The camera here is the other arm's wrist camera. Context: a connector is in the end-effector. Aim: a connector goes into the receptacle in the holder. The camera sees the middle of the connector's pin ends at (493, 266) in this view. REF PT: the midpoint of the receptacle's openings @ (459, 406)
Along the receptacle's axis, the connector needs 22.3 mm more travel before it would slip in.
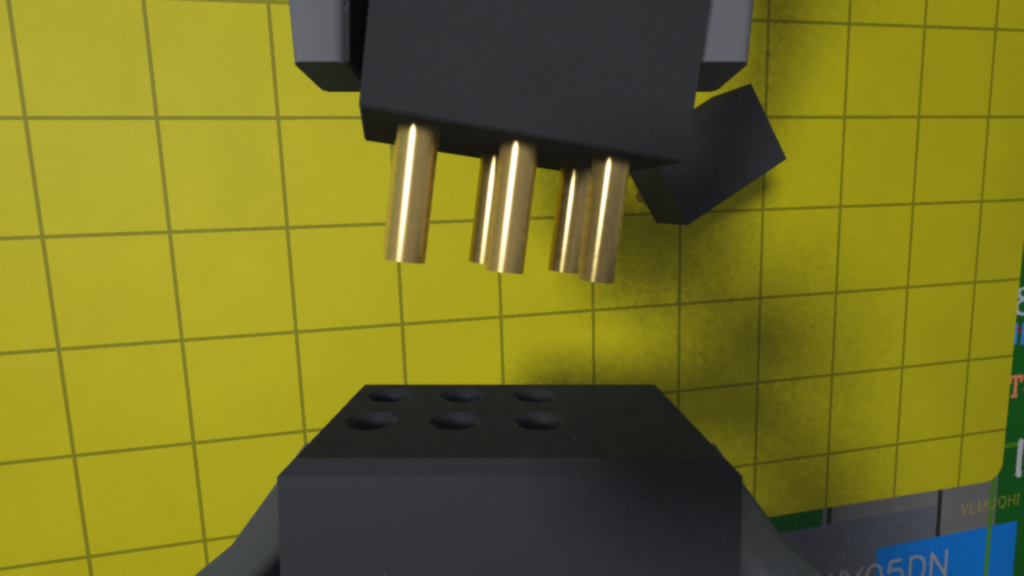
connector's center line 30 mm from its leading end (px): (521, 35)
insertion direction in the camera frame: [0.00, 1.00, 0.07]
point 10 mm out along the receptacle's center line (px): (458, 342)
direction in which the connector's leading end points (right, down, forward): [-0.12, 0.99, 0.07]
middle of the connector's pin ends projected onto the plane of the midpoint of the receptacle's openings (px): (494, 430)
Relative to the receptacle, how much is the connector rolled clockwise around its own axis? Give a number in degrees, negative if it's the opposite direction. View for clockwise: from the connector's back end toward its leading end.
-14.0
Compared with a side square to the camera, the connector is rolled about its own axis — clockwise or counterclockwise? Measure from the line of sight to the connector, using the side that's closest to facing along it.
counterclockwise
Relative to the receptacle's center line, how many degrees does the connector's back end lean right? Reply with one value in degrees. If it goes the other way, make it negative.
7.0
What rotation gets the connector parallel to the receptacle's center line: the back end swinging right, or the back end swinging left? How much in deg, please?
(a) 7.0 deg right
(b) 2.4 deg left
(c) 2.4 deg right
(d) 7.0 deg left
d
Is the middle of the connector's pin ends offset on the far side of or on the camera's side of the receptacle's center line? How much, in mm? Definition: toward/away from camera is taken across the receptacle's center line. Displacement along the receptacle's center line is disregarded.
camera's side, 10.3 mm
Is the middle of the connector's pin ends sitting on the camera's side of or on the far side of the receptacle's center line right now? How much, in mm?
camera's side, 10.3 mm
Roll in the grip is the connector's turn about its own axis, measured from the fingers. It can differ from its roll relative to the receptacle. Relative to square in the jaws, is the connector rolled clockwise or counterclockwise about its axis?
counterclockwise
